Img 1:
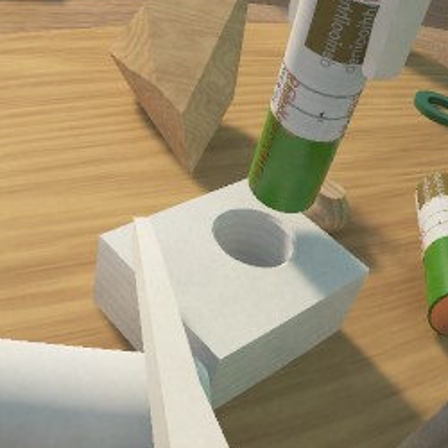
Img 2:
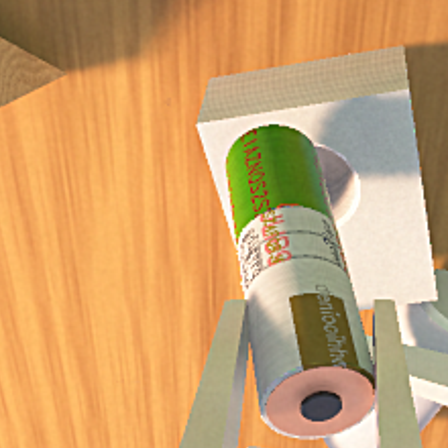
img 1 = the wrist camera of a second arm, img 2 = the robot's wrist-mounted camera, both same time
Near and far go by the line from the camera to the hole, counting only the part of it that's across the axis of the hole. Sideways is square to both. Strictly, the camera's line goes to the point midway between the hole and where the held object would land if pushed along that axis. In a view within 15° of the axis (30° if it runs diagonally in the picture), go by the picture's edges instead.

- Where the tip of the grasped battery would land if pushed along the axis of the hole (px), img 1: [274, 212]
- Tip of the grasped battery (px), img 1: [282, 186]
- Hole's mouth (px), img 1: [255, 236]
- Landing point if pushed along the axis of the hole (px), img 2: [274, 143]

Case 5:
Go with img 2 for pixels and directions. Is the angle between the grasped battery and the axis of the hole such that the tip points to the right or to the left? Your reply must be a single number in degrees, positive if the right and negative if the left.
-11.1

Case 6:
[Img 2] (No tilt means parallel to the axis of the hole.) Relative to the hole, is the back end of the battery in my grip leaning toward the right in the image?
Yes
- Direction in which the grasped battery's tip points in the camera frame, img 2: [-0.19, -0.74, 0.64]

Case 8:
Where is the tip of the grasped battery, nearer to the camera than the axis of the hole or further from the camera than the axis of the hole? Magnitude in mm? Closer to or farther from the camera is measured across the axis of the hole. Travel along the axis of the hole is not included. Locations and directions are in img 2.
11.3 mm nearer

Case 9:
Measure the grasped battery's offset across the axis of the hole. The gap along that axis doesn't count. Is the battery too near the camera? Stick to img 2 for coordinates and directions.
Yes
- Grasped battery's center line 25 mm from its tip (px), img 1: [305, 123]

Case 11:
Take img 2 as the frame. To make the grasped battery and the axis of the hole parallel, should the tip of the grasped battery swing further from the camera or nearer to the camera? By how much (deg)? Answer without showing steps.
5.7 deg further

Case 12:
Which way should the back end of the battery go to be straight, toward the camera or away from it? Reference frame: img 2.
Toward the camera, by 5.7°.
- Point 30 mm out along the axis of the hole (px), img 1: [281, 147]
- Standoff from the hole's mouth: 9.8 mm
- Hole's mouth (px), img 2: [308, 190]
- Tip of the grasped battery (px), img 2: [272, 164]
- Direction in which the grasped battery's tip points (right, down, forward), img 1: [-0.01, 0.56, 0.83]
